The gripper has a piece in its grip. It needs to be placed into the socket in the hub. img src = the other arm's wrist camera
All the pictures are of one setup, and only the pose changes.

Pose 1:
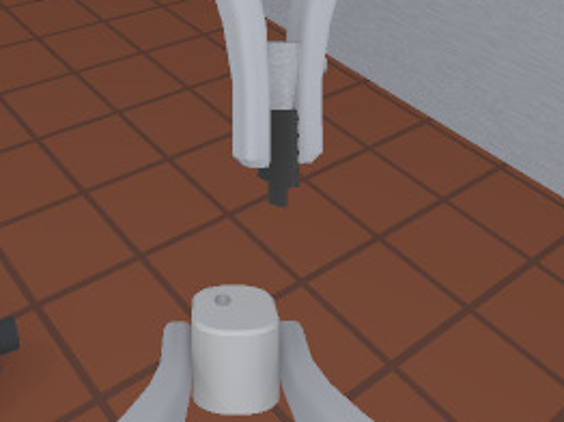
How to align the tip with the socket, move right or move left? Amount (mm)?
11.9 mm left
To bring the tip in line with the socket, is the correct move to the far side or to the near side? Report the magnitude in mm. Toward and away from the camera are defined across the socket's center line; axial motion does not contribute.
0.8 mm to the far side
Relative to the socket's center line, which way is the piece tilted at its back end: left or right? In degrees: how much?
0.0 deg
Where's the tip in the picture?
(277, 204)
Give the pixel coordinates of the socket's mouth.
(222, 299)

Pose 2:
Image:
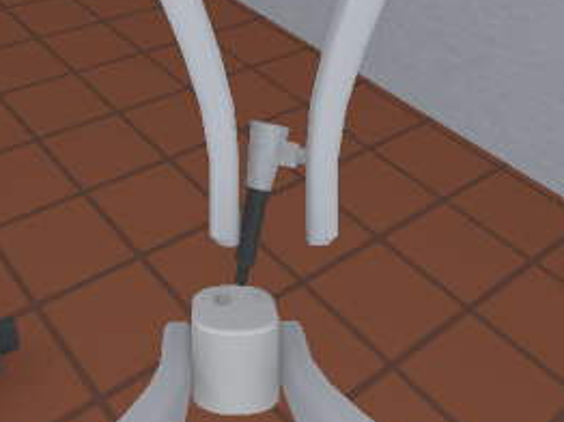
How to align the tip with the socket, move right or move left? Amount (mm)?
3.8 mm left
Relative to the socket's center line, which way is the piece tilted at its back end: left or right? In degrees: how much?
11.5 deg right
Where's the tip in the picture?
(240, 283)
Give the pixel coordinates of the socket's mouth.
(222, 299)

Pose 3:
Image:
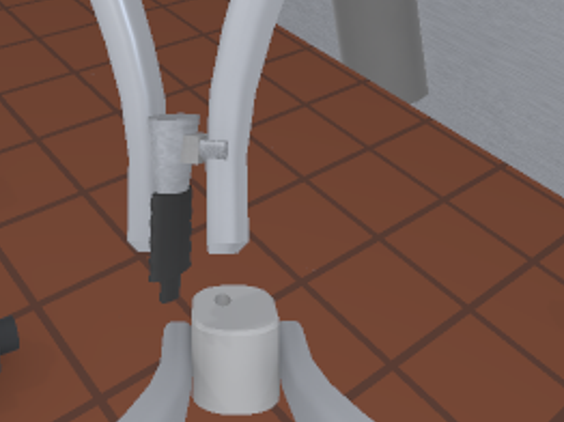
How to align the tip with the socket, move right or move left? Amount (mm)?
10.7 mm right
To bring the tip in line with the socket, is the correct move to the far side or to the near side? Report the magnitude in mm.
18.6 mm to the far side
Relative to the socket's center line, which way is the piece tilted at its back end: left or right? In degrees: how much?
1.5 deg right
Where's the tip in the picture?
(170, 298)
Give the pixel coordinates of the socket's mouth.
(222, 299)

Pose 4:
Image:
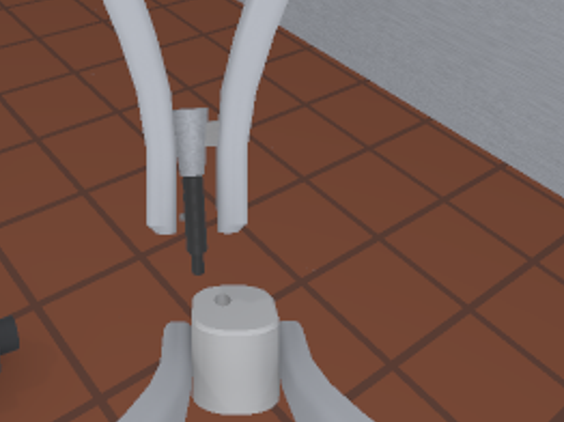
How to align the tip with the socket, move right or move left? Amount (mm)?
5.2 mm right
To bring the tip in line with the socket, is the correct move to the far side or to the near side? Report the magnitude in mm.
1.7 mm to the far side
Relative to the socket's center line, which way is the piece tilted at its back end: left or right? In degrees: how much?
3.3 deg left
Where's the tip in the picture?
(198, 272)
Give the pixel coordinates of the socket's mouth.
(222, 299)

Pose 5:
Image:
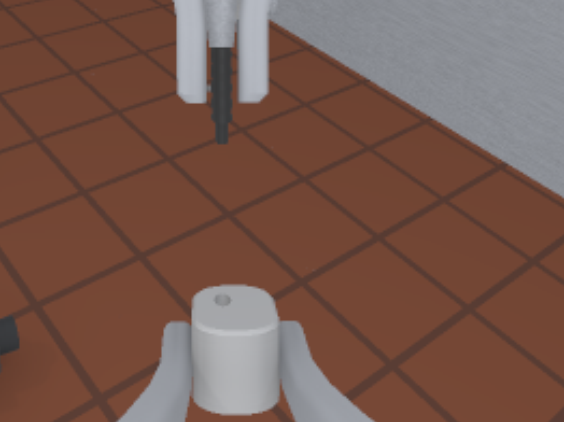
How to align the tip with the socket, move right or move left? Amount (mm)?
0.0 mm
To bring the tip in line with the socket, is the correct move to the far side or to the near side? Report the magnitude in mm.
0.0 mm
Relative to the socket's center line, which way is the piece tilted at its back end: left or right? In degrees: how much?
0.0 deg
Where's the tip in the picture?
(221, 142)
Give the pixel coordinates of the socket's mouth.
(222, 299)

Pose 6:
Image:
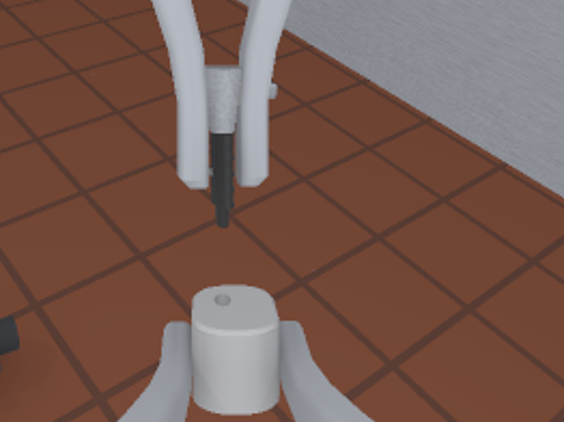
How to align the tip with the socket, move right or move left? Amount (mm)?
0.0 mm
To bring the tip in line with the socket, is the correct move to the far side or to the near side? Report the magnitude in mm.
3.3 mm to the near side
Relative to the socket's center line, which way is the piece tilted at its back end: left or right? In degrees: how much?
0.0 deg
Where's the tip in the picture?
(222, 224)
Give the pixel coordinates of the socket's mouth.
(222, 299)

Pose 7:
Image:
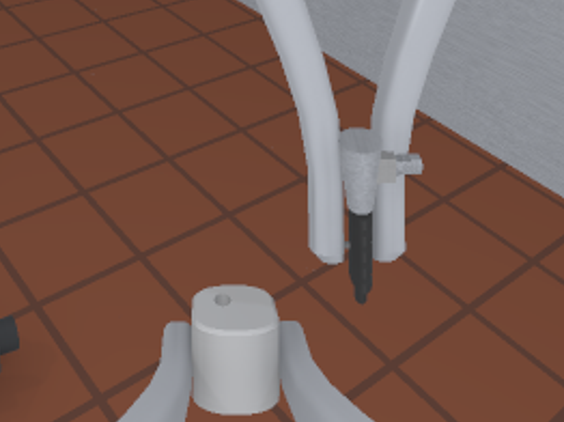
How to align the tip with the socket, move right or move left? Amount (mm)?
29.2 mm left
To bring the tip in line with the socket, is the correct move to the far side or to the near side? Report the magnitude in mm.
1.3 mm to the far side
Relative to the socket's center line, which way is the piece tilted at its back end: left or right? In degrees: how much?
0.8 deg left
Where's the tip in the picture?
(360, 296)
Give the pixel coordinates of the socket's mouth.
(222, 299)
